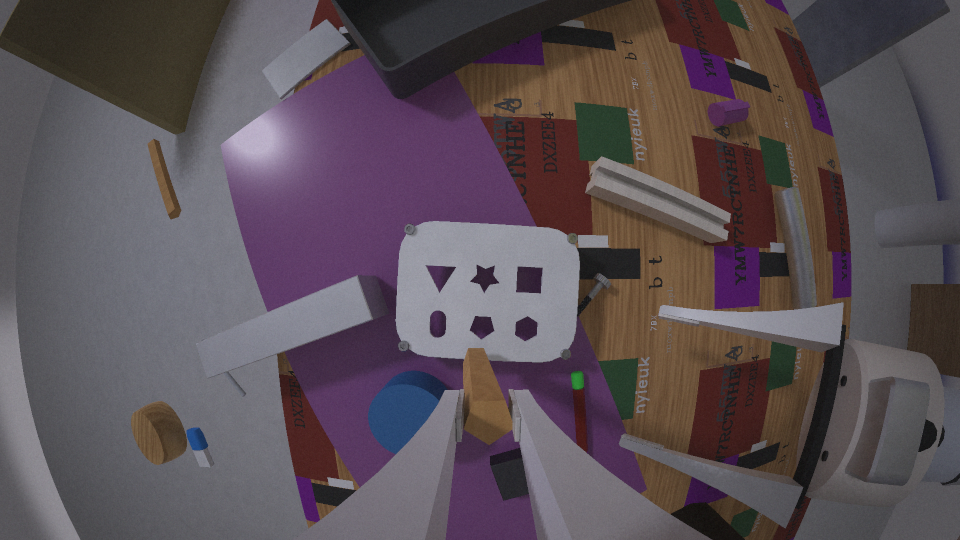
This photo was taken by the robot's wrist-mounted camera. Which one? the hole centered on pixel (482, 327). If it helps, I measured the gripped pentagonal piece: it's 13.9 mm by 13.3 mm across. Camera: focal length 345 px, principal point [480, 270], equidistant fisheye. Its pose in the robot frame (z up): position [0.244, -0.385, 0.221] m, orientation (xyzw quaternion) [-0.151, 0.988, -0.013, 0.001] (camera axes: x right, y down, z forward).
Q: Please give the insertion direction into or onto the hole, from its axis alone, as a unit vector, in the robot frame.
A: [0.00, 0.00, -1.00]
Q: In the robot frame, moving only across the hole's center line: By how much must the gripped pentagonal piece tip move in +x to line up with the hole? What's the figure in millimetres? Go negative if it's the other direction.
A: 1.4
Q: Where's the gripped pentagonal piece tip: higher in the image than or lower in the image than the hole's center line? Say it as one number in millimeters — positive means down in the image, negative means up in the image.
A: 16.3
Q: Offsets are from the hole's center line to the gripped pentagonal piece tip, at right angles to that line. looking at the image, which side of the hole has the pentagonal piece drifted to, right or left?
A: left
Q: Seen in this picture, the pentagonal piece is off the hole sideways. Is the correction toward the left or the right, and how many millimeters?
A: Toward the right, 3.6 mm
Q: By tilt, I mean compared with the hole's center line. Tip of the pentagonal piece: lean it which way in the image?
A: Right
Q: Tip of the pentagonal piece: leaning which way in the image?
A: Left
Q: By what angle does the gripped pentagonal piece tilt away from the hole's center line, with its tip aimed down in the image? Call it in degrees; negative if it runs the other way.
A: 3
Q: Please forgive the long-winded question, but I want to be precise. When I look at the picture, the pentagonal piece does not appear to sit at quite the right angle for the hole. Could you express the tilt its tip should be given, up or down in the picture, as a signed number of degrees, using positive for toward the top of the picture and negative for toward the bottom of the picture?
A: +3°
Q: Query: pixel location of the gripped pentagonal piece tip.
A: [475, 358]
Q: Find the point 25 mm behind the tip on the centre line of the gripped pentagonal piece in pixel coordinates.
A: [477, 367]
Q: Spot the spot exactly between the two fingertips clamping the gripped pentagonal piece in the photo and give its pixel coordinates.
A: [486, 399]
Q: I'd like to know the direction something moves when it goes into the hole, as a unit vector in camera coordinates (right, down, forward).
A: [0.00, 0.03, 1.00]
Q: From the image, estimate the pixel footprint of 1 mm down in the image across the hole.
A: 1.7
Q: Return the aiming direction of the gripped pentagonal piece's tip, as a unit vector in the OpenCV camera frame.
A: [-0.05, 0.08, 1.00]
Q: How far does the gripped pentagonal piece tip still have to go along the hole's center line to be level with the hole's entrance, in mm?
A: Can't tell exactly when looking along the axis: roughly 0 to 20 mm. A look from the side would settle it.
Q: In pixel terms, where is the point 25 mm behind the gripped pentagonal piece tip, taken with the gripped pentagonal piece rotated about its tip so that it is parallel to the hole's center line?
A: [475, 370]
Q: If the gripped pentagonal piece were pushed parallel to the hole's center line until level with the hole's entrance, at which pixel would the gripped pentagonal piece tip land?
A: [476, 355]
